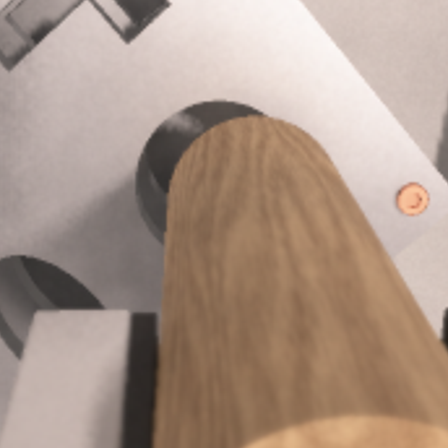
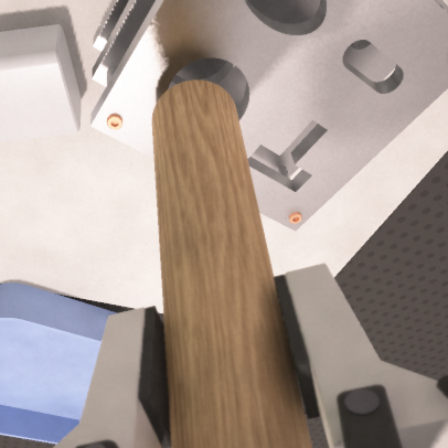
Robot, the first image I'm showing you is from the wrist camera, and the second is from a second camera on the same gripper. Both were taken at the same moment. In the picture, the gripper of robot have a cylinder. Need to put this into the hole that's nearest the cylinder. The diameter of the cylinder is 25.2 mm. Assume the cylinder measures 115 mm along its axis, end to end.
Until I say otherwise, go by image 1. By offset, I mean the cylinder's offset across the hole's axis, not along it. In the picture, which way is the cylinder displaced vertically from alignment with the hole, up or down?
Down
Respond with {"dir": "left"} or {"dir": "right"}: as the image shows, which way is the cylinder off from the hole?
{"dir": "right"}
